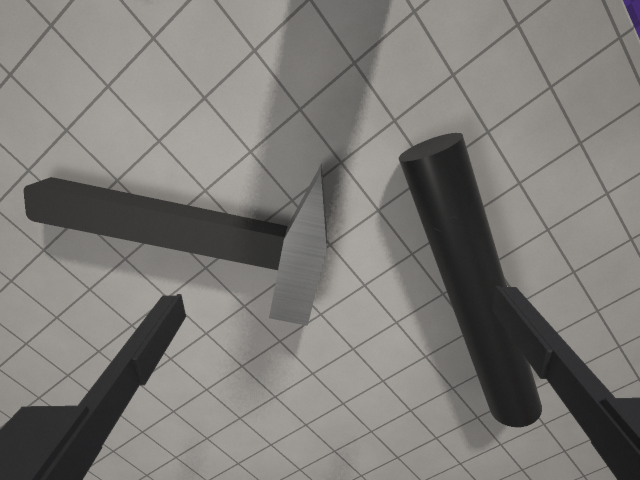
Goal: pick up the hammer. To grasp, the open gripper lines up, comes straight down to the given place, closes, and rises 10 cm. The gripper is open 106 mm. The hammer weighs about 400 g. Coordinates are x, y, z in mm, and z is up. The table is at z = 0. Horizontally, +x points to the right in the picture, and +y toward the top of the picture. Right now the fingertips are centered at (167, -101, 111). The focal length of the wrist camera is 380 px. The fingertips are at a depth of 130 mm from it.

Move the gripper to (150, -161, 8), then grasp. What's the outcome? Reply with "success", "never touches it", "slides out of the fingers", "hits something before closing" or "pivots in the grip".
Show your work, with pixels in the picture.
Open fingertips: (227, 297) and (388, 293)
Their height above the table: 8 mm
Way in: clear.
The fingers overlap it by 17 mm from their tips.
Width at the pads: 25 mm
Once gripped, the pads press on it about 5° from head-on.
Weight: about 400 g
Center of mass: (288, 255), 31 mm horizontally from the middle of where it's gripped
The pads can hold that.
Answer: success

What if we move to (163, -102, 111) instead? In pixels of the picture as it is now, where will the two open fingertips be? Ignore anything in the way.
(174, 306) and (482, 299)

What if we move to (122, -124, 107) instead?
(80, 348) and (355, 343)

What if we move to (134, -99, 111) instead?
(91, 300) and (397, 292)

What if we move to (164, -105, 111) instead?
(179, 315) and (483, 308)
